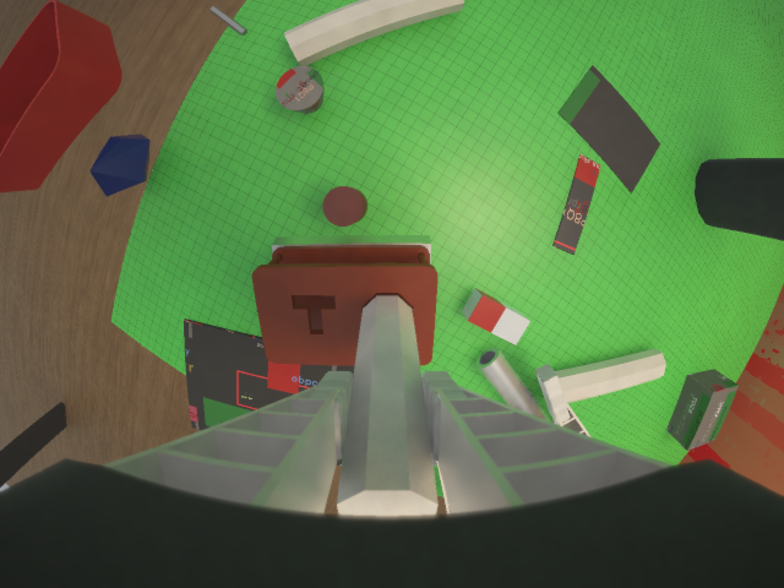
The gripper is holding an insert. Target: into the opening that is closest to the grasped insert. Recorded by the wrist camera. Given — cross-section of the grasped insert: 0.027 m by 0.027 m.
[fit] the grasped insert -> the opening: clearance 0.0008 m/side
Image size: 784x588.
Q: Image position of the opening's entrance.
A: (387, 315)
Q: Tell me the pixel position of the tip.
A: (387, 317)
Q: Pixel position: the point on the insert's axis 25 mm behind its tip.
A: (387, 341)
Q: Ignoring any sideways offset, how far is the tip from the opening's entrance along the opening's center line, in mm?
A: 2.3 mm
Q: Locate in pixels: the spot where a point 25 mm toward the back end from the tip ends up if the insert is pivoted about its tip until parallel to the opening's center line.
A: (387, 341)
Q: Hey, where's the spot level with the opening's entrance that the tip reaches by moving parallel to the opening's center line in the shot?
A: (387, 315)
